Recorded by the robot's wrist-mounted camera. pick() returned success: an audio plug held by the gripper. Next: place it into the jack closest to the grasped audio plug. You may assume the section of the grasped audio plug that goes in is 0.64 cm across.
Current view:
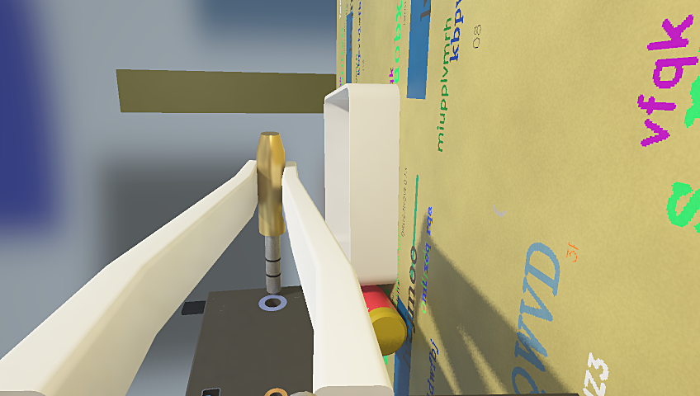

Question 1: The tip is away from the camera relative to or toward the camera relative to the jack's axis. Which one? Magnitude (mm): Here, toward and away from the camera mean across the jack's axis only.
away, 6.8 mm
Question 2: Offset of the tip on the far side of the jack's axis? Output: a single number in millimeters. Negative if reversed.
6.8
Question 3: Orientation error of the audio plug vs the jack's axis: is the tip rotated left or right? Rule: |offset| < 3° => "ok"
ok
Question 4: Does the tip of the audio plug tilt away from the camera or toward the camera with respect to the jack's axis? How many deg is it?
away, 1°
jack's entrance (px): (272, 302)
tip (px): (273, 291)
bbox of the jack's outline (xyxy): [264, 298, 280, 307]
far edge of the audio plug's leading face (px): (273, 288)
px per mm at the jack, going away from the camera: 1.3
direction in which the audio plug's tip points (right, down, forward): [-0.05, 0.93, 0.37]
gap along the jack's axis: 1.3 mm
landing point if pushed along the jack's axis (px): (273, 293)
